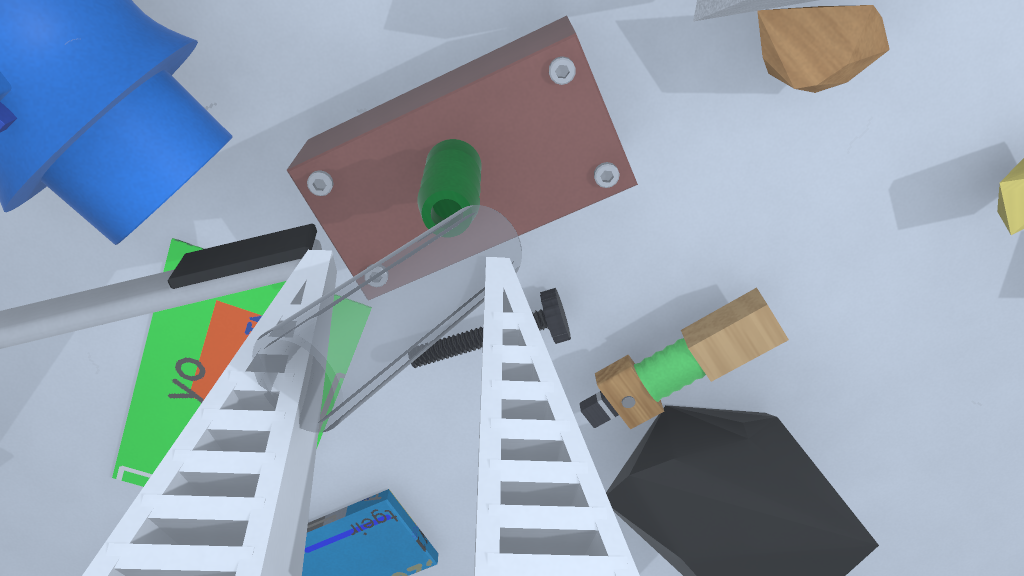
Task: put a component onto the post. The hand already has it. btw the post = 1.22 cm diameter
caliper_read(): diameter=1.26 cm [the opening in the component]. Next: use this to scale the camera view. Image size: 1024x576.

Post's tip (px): (447, 214)
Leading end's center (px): (484, 245)
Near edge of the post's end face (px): (448, 190)
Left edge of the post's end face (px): (421, 212)
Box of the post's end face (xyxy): [421, 190, 472, 237]
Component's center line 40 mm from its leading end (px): (344, 347)
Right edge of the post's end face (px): (472, 216)
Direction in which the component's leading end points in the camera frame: [0.47, -0.41, 0.78]
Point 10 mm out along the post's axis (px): (444, 235)
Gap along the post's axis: 6.9 mm
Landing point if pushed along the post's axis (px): (485, 230)
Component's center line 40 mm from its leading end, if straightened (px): (481, 366)
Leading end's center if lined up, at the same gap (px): (444, 228)
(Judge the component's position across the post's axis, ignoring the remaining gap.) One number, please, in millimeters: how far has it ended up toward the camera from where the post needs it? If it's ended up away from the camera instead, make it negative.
-2.6 mm
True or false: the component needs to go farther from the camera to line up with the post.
False
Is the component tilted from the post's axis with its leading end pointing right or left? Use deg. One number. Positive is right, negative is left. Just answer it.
29.1
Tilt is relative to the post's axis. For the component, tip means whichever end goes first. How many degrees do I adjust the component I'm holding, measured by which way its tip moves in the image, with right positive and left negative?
-29.1°
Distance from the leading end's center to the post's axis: 7.8 mm
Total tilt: 29.3°
